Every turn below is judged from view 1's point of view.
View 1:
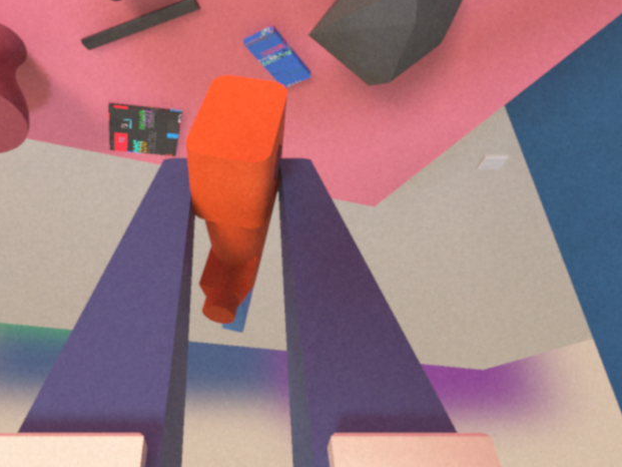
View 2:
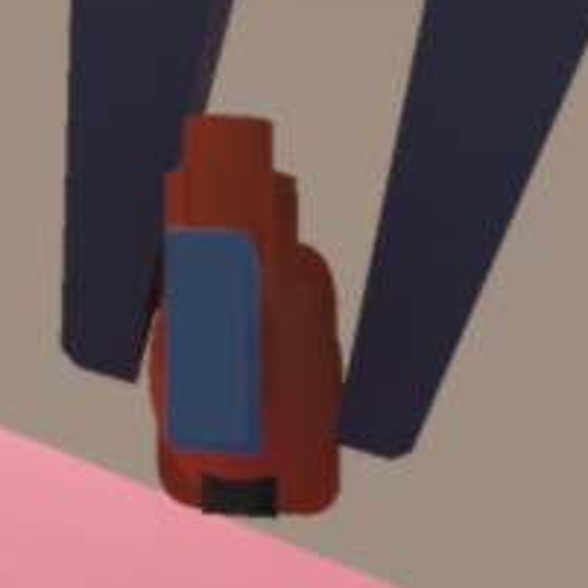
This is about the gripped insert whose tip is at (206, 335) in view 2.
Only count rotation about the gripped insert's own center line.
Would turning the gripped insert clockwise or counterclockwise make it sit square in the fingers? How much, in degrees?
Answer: 13° counterclockwise
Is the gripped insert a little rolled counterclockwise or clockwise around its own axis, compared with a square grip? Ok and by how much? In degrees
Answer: 13° clockwise
